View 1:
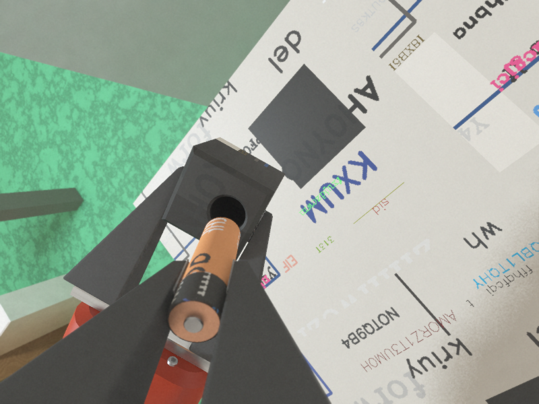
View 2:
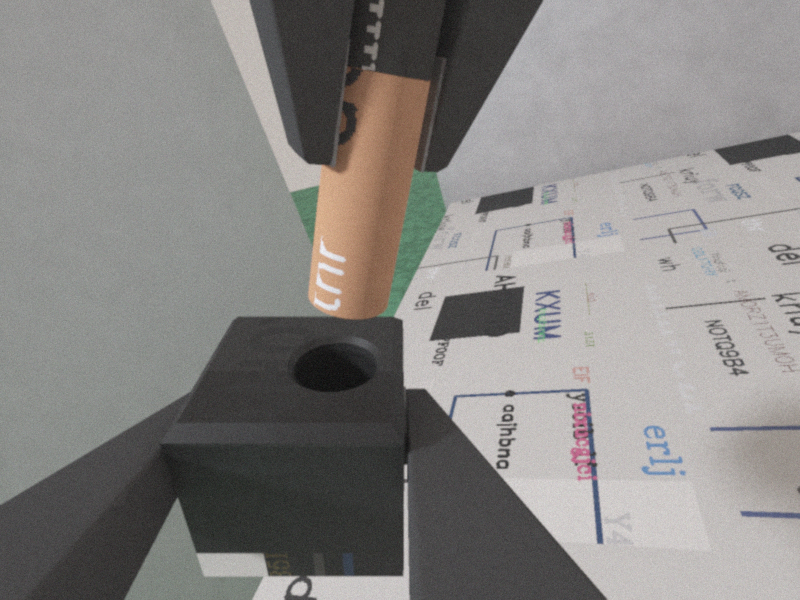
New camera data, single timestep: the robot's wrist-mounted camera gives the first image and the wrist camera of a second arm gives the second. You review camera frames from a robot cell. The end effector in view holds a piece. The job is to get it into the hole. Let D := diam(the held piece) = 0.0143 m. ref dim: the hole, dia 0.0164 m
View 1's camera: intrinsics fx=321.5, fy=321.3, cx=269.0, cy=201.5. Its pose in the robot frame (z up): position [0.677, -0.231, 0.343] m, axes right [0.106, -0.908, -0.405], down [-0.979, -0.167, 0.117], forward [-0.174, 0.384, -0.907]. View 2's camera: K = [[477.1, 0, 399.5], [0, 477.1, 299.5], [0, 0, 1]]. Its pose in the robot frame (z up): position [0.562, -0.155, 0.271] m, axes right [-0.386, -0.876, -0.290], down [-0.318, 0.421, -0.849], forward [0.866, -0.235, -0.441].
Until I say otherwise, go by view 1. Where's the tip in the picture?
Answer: [222, 233]
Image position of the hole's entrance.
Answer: [226, 214]
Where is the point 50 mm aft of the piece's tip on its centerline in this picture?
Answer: [194, 322]
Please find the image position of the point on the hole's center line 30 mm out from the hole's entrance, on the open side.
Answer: [201, 242]
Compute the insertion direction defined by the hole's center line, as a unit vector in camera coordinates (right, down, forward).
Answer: [0.17, -0.29, 0.94]
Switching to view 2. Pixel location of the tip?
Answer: [348, 300]
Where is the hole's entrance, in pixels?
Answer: [335, 361]
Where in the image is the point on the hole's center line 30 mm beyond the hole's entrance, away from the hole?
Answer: [323, 214]
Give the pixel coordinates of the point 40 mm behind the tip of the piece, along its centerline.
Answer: [384, 54]
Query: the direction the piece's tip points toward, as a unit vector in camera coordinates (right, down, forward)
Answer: [-0.18, 0.87, 0.46]
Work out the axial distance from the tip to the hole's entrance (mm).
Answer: 14.4 mm
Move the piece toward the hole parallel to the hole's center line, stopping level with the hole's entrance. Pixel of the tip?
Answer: [352, 364]
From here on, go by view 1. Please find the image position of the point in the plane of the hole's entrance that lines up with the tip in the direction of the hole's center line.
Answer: [232, 220]
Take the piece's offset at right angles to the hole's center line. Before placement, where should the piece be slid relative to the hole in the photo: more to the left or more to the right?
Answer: It should be slid more to the left.
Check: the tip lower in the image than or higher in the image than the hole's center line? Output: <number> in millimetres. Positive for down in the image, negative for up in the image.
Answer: 2.6
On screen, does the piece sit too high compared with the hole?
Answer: No
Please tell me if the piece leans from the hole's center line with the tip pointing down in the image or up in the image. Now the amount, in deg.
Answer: Up, 4°
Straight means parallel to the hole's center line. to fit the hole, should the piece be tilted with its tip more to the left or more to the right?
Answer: right
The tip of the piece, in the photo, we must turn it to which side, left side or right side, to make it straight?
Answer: right
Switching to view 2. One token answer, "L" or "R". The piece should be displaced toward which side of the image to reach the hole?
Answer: L
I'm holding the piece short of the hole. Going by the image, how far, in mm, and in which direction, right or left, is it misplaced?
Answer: 3.2 mm, right
